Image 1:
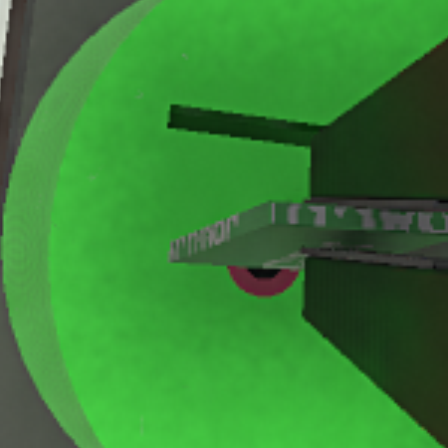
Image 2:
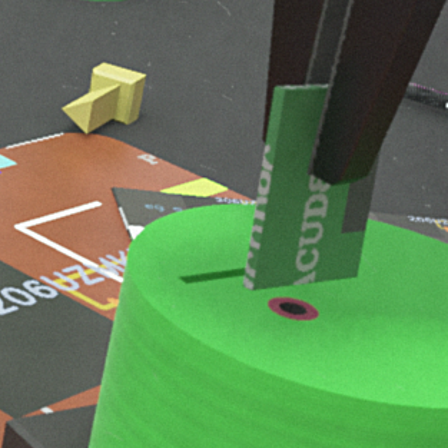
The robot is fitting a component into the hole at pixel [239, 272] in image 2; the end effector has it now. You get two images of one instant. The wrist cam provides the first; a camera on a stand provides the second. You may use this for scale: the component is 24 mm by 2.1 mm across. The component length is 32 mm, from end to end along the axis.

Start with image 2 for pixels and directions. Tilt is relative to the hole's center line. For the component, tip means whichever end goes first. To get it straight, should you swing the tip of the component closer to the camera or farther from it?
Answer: farther
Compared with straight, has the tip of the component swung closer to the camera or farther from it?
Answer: closer
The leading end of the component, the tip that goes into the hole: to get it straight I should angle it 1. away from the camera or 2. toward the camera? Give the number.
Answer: 1
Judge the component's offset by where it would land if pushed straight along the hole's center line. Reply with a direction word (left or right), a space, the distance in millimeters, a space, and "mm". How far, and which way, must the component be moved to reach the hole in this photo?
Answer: left 9.9 mm
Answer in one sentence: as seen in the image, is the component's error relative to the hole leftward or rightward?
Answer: Its error is rightward.
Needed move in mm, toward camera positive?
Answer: -9.3 mm
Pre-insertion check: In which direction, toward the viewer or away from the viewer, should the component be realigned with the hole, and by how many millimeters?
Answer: Away from the viewer, 9.3 mm
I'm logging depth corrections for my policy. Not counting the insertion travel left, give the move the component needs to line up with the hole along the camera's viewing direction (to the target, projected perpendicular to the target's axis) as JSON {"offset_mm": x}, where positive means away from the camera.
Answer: {"offset_mm": 9.3}
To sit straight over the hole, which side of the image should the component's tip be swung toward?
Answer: Left
